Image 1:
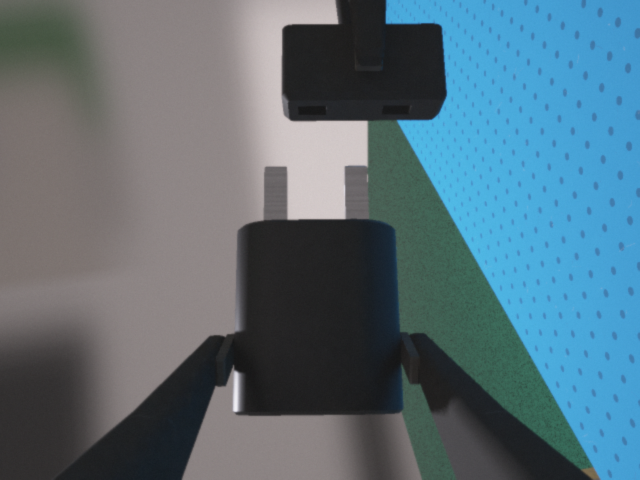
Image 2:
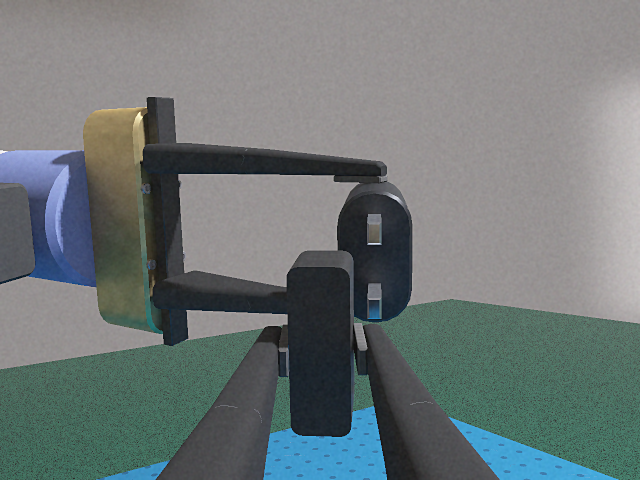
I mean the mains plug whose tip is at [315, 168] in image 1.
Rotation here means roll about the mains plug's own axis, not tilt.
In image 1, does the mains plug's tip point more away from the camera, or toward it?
away
